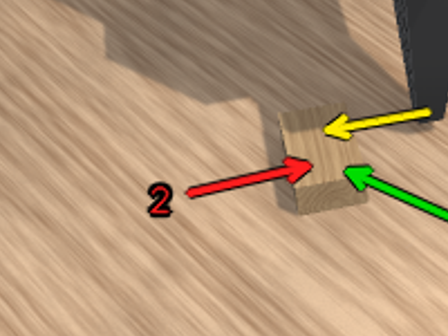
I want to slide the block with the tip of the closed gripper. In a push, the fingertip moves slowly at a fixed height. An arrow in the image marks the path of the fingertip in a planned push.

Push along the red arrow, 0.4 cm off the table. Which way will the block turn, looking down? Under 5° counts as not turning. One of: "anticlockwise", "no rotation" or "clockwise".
no rotation
